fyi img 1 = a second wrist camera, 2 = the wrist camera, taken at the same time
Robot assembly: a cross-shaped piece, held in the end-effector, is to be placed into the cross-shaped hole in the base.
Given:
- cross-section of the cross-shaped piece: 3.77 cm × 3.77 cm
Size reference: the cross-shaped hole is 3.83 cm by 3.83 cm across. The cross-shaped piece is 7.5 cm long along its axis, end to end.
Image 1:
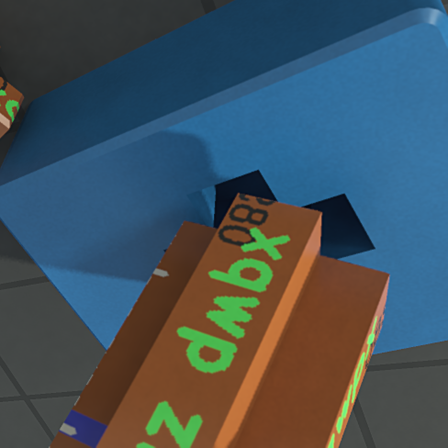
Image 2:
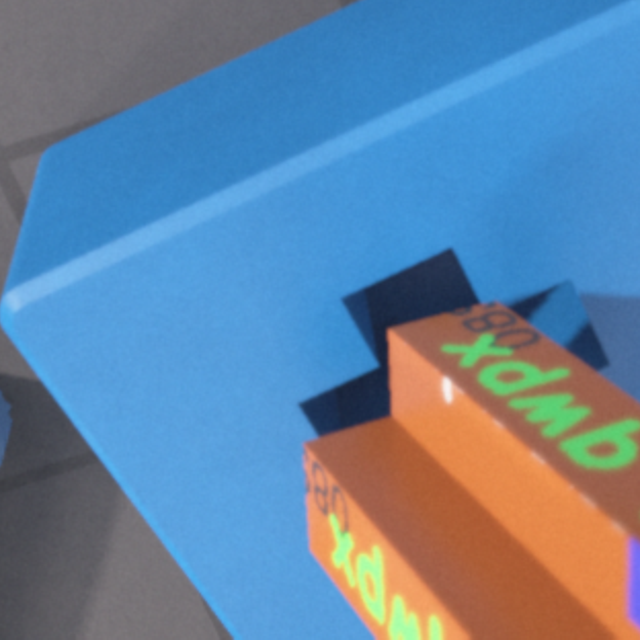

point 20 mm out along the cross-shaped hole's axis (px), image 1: [264, 320]
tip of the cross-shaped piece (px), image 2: [442, 448]
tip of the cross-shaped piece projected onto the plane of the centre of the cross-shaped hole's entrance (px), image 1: [280, 237]
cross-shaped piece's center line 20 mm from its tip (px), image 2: [528, 530]
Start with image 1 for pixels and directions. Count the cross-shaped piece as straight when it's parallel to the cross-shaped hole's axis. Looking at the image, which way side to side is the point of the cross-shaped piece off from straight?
Right
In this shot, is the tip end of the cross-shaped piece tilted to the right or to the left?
It's tilted to the right.
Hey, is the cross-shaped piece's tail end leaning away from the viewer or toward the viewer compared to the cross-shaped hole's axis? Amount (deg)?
7 degrees away
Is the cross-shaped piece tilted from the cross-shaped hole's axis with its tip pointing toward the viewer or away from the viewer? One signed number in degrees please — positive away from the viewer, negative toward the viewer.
-7
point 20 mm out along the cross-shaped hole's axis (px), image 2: [485, 485]
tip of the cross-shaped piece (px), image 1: [281, 265]
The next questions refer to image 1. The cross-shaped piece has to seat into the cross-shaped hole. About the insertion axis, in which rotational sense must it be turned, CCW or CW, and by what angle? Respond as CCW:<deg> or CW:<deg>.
CCW:25
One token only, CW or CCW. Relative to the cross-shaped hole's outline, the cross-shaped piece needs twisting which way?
CCW
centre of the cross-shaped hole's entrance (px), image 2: [456, 384]
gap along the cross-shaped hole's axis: 8.4 mm
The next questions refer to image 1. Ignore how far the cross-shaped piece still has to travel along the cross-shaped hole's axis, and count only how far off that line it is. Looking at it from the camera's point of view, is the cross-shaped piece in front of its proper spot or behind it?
front
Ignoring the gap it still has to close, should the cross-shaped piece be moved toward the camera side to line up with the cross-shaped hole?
No
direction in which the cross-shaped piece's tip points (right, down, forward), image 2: [-0.49, -0.26, 0.83]
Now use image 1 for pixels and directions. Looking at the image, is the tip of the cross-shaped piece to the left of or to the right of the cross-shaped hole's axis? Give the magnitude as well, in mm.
3.2 mm right
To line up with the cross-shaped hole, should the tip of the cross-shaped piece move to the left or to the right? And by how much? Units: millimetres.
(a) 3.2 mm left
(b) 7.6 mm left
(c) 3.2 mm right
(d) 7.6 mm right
a
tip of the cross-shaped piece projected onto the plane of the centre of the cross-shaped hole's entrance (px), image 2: [432, 407]
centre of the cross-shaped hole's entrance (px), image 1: [263, 249]
